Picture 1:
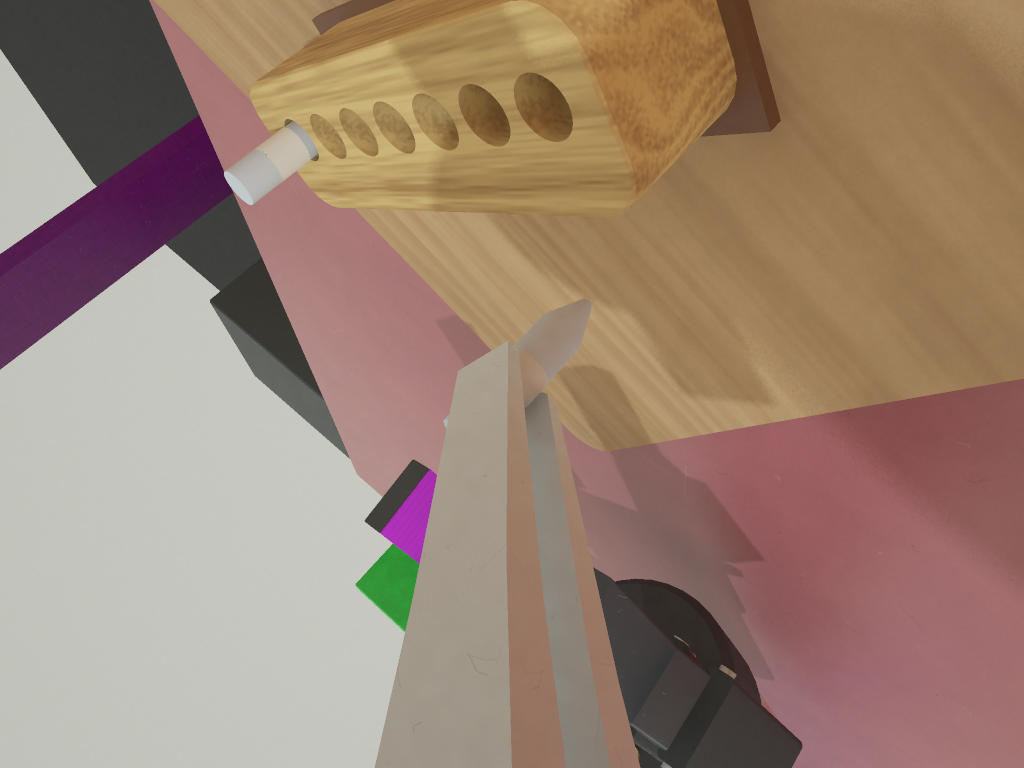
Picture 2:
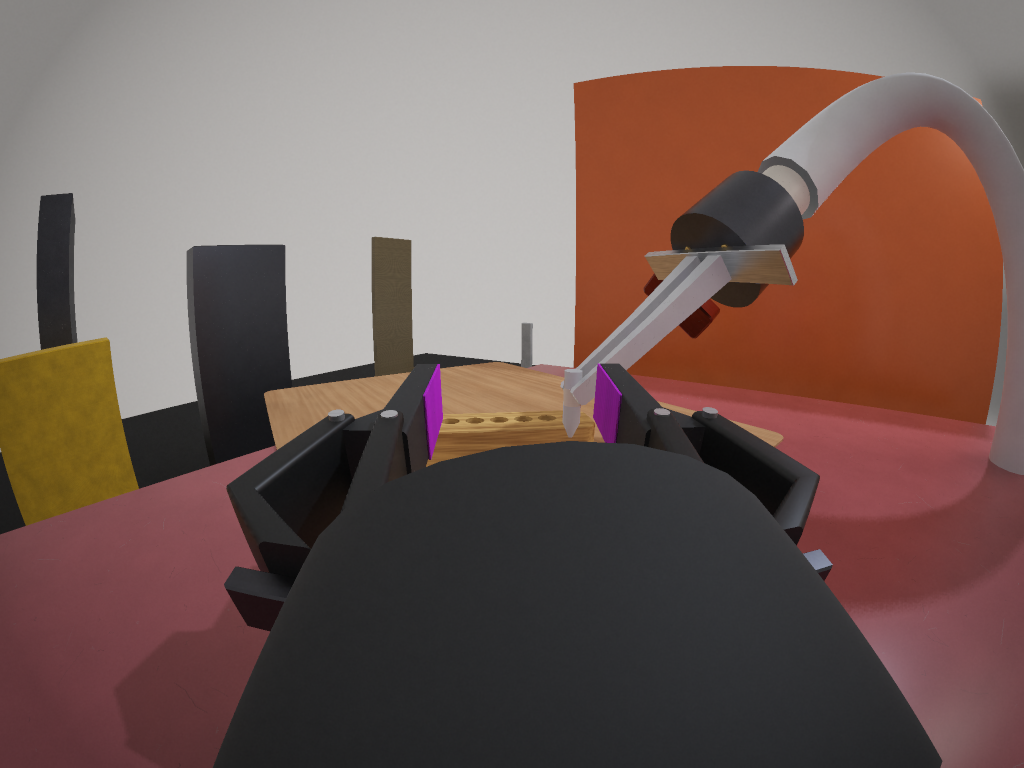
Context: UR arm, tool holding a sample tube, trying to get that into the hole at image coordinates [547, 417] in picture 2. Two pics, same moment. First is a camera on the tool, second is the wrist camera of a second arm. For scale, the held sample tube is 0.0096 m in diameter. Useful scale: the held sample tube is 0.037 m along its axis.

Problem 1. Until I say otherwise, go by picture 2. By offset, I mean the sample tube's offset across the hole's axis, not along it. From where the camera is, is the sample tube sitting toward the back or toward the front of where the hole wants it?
front
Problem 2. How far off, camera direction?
37.6 mm too close to the camera.
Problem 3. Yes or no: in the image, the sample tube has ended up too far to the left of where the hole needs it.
No
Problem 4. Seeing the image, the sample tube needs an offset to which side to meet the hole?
The left
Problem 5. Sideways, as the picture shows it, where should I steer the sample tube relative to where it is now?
Further left
